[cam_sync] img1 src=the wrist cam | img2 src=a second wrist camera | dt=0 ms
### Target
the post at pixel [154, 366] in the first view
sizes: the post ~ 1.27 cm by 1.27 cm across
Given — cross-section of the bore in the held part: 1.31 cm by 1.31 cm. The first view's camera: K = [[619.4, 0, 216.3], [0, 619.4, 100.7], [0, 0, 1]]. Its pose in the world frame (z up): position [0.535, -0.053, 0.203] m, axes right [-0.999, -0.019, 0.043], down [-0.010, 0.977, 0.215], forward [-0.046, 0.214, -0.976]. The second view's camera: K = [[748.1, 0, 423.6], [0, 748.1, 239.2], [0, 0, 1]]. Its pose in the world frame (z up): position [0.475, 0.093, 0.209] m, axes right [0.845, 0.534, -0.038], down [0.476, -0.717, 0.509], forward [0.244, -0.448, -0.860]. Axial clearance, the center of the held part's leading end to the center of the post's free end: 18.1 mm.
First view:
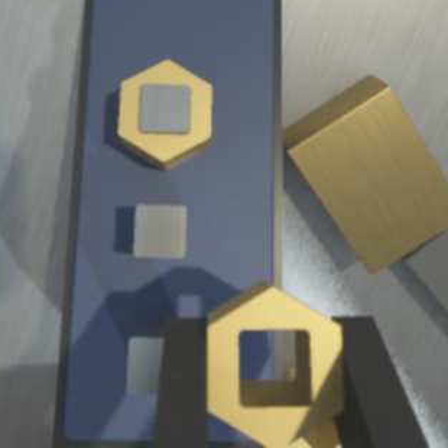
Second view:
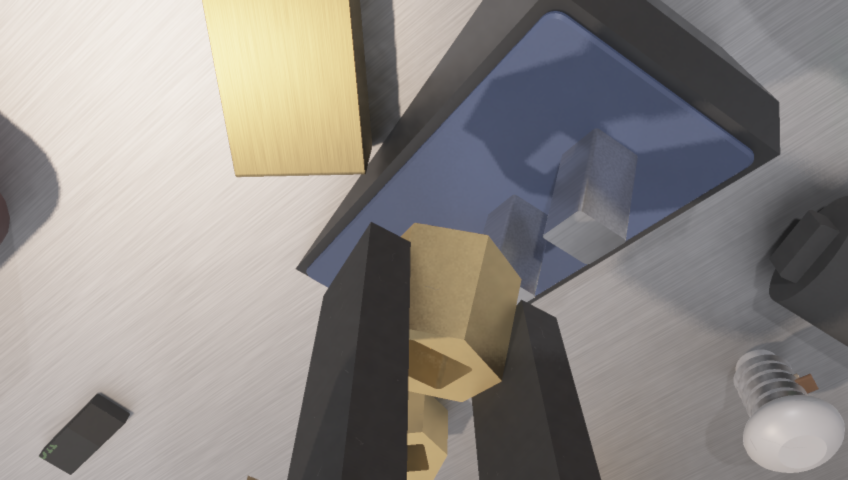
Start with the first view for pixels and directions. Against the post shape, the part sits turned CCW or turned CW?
CCW

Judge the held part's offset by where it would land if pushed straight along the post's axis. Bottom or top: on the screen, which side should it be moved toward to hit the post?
bottom

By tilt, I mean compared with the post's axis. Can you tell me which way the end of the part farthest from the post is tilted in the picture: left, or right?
Left

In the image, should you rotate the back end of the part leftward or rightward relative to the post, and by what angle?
Rightward, 3°

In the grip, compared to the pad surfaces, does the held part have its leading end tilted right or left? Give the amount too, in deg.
0 degrees

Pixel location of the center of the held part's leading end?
(264, 347)

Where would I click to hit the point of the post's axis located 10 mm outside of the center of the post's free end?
(152, 375)

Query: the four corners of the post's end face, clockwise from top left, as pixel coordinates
(129, 337), (182, 338), (180, 395), (126, 394)

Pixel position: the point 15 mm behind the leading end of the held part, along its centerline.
(271, 360)

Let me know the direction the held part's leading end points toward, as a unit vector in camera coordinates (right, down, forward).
[-0.01, 0.22, 0.98]

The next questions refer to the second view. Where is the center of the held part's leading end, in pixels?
(451, 265)

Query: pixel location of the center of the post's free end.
(583, 238)

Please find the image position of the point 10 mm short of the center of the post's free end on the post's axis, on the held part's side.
(576, 276)

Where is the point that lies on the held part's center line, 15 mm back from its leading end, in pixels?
(434, 330)

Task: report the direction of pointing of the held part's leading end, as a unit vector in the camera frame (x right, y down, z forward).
[0.23, -0.78, 0.58]

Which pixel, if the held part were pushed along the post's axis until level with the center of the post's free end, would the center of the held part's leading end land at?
(472, 197)

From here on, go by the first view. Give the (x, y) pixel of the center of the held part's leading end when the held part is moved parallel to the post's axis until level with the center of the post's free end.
(254, 334)
